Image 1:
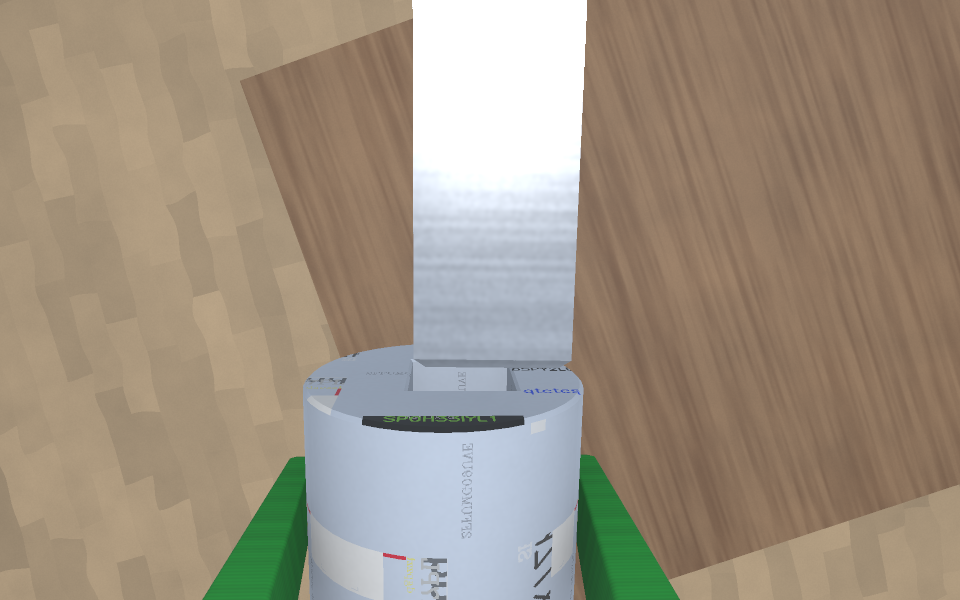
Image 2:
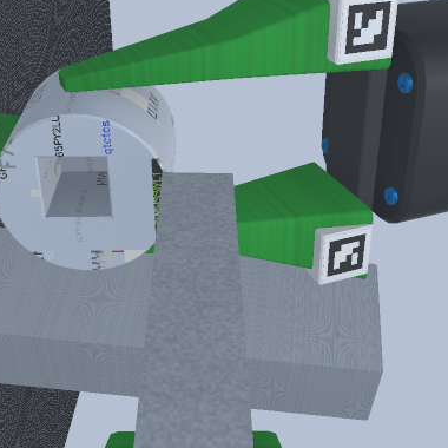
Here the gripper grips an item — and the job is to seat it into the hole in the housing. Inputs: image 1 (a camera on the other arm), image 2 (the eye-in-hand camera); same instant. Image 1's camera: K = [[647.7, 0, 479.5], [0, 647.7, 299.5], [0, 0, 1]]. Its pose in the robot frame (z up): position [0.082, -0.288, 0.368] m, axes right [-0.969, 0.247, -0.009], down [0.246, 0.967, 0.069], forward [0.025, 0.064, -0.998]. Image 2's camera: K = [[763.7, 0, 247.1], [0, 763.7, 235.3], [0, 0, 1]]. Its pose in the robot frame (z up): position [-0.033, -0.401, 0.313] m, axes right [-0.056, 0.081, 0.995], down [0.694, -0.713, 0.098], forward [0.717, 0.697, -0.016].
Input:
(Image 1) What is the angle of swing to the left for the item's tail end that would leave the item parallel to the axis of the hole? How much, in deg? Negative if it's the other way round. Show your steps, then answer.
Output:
Tip at (489, 350)
30 mm back along its center line: (495, 60)
If it were straight, that would be at (495, 60)
The difference has a component of 0.0 px to the right
At about 9.98 px/mm, that's 0.0 / 9.98 = 0.0 mm
Its tail end leans asin(0.0 / 30) = 0° that way
Answer: 0
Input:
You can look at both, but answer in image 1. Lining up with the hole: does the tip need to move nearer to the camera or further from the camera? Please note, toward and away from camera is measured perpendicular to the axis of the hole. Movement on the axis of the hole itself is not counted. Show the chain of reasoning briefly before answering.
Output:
Image 1: tip at (489, 350), hole at (461, 373)
Image 2: tip at (197, 201), hole at (74, 188)
Let g be the gap along the axis, d the offset away from image 1's camera, and s the offset to the right in image 1
s ≈ 3.6 mm
In image 1 it looks 2.5 mm out along the axis: 0.96 g + 0.29 d - 0.01 s = 2.5
In image 2 it looks 26.2 mm across the axis (right is positive): -0.95 d - 0.31 s = 26.2
Solving: g = 11.3 mm, d = -28.8 mm
Answer: further
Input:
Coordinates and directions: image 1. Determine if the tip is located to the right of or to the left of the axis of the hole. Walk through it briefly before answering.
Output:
Tip at (489, 350), hole at (461, 373)
Gap along the axis ≈ 11.4 mm
Pushed straight in, it lands at (487, 449)
Its miss has a component of 26.8 px to the right
Scale that way ≈ 7.48 px/mm
Offset = 26.8 / 7.48 = 3.6 mm
Answer: right
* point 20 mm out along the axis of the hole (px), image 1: (462, 245)
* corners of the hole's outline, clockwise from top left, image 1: (412, 359), (507, 359), (517, 389), (407, 389)
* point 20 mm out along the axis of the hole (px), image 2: (61, 231)
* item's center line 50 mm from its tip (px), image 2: (195, 343)
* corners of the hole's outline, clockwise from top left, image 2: (36, 158), (105, 157), (111, 217), (44, 218)
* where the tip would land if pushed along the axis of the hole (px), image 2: (197, 178)
